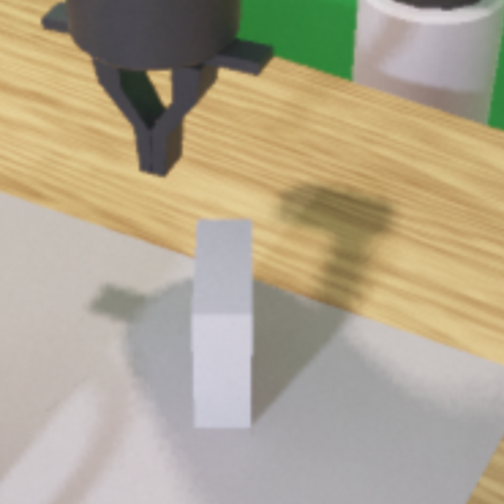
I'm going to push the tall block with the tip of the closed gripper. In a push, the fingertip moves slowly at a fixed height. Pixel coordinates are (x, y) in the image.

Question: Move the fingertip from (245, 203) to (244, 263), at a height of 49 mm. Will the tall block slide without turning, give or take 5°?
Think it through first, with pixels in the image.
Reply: In the image, it goes mostly down.
The center of mass is at (223, 323). Projected to the push's height, it's at (223, 291).
The push's line passes right of the center of mass.
Pushing down, right of the center of mass, turns it clockwise.
Answer: No
